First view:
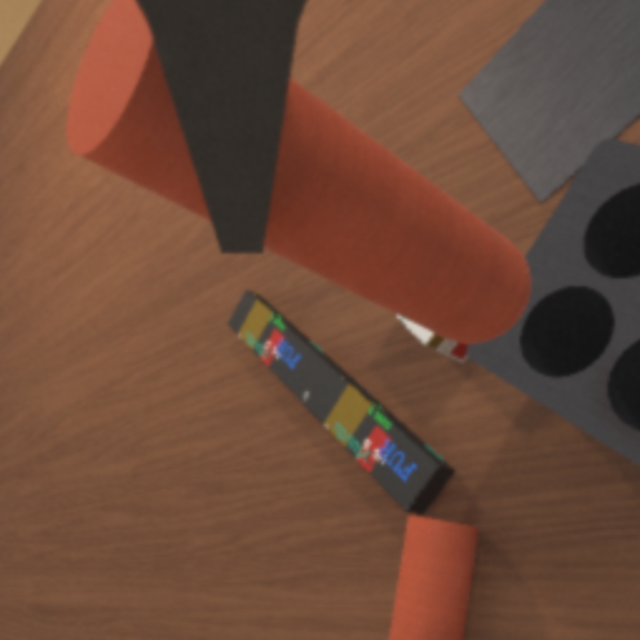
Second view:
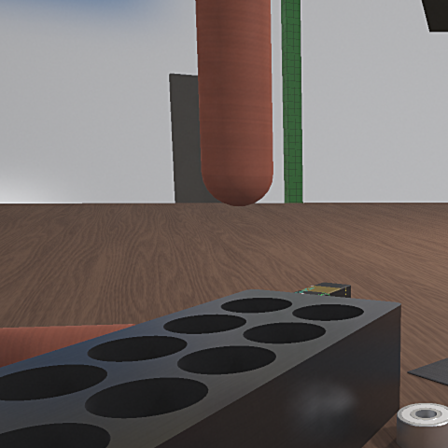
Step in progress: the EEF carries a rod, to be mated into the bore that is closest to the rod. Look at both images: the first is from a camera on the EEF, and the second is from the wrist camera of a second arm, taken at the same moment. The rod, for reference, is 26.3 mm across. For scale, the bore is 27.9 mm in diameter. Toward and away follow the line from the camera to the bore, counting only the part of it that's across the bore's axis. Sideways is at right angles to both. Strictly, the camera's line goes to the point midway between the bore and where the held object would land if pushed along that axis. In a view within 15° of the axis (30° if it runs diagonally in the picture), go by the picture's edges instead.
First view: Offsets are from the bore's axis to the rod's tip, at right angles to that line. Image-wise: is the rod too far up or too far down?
Too far down
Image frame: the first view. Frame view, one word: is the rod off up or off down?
down
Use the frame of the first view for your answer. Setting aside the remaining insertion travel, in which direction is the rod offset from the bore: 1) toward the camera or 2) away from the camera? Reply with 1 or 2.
1
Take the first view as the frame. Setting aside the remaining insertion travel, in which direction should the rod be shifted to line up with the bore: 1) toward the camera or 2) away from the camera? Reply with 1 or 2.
2
